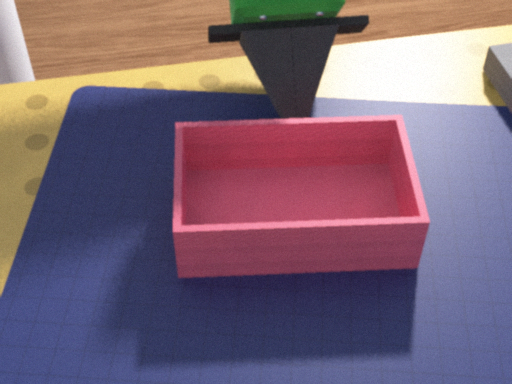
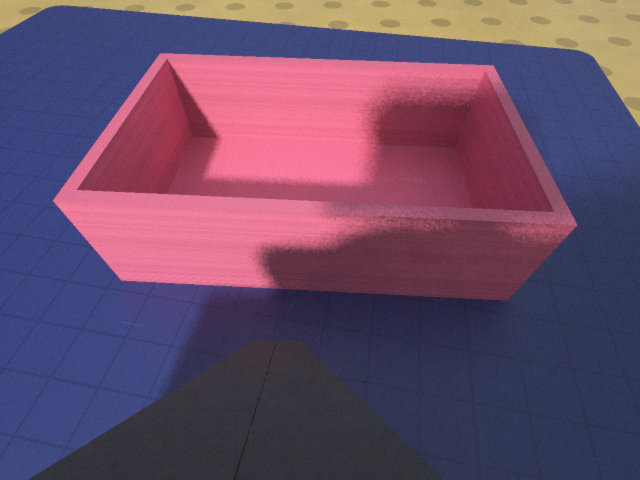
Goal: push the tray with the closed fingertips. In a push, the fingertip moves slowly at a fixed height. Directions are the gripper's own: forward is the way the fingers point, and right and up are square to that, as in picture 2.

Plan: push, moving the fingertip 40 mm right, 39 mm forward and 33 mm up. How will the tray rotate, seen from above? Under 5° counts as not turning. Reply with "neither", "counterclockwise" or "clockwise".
counterclockwise

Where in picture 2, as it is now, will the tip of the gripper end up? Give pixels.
(396, 216)
